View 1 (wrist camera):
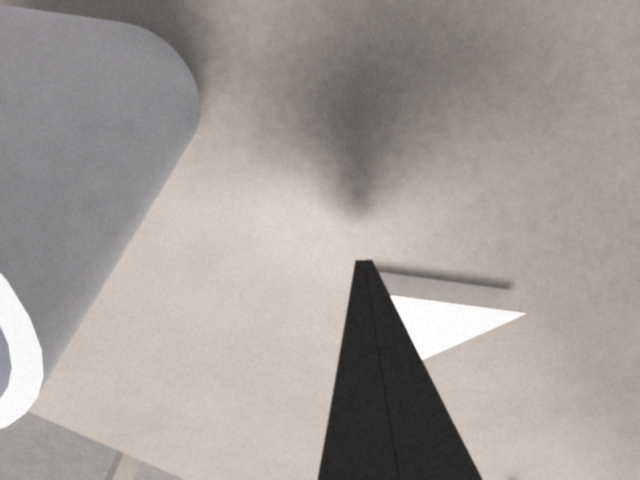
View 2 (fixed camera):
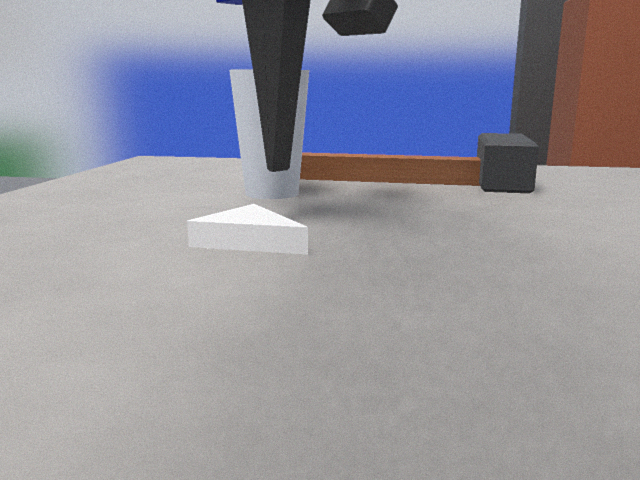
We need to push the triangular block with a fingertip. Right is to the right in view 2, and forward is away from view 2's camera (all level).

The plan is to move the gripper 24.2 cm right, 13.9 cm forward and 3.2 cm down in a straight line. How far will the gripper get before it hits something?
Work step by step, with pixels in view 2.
Path of the gripper's tip: (278, 170) to (563, 183)
Height above the table: 3.2 cm to 0.0 cm
After 18.1 cm, a finger hits the mallet at (485, 145).
Answer: About 18.1 cm
